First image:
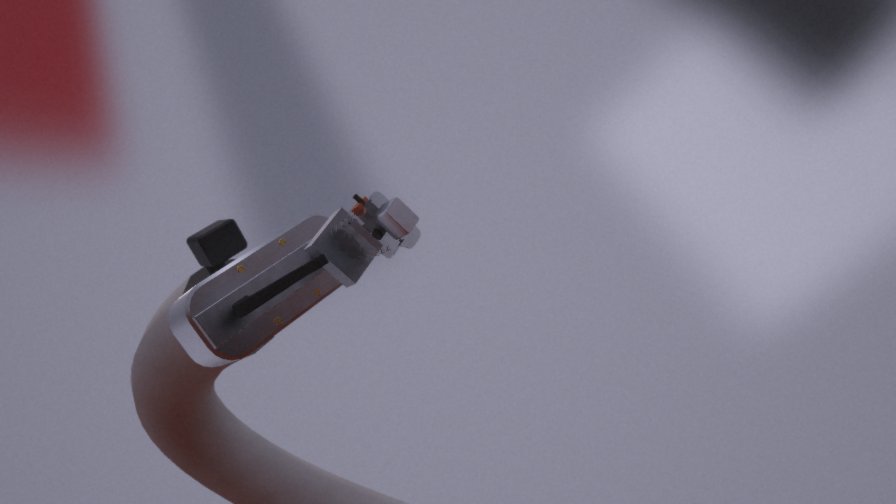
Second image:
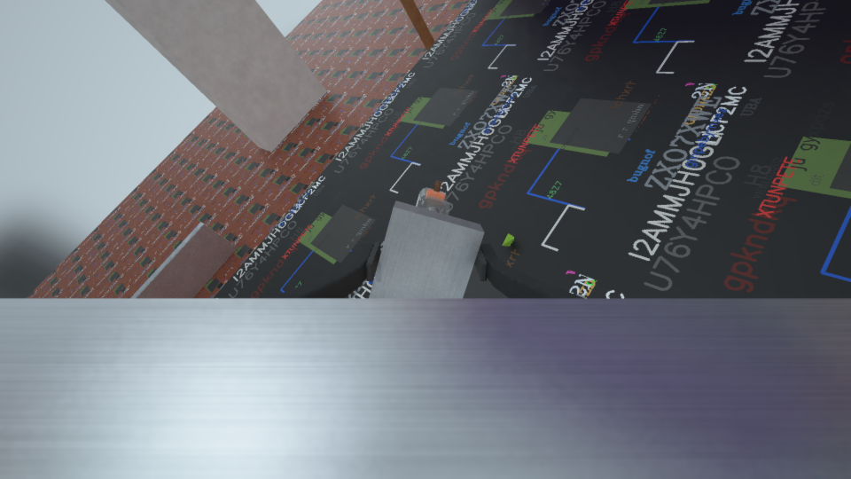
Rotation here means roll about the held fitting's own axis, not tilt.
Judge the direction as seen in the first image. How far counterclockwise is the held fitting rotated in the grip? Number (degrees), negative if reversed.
16

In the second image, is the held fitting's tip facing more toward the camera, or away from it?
Away

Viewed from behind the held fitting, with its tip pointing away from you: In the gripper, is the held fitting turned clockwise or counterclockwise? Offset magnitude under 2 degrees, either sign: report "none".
Clockwise

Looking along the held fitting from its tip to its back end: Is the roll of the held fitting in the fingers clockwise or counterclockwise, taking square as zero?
Counterclockwise
